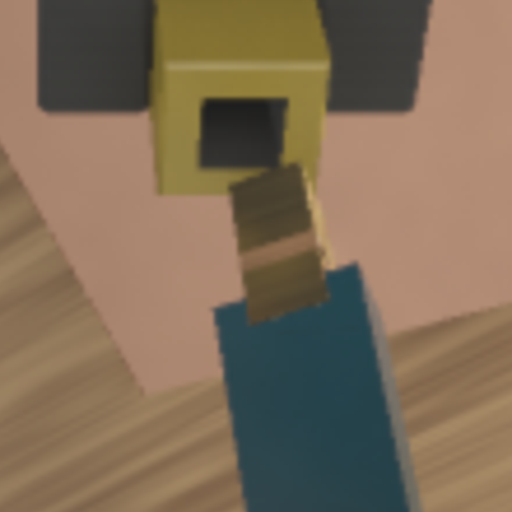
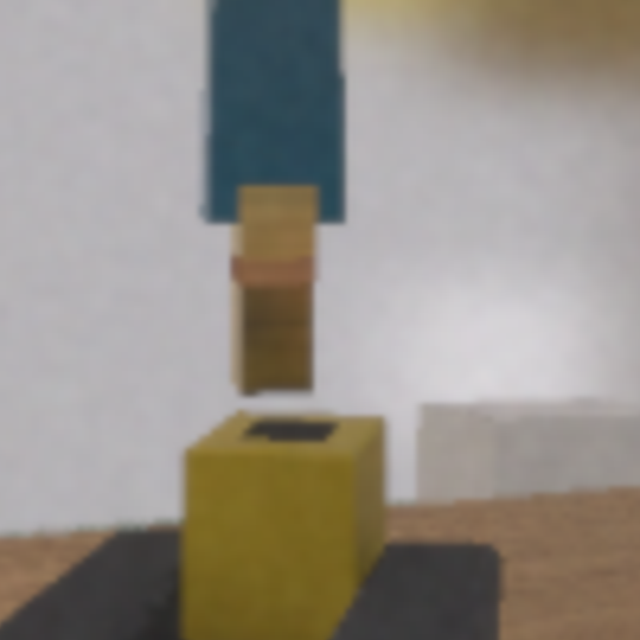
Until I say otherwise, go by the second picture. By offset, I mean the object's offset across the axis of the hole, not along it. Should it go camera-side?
Yes.
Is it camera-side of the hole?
No.
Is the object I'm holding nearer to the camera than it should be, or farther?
It's farther than it should be.
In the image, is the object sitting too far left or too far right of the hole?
Left
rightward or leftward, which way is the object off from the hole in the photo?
leftward
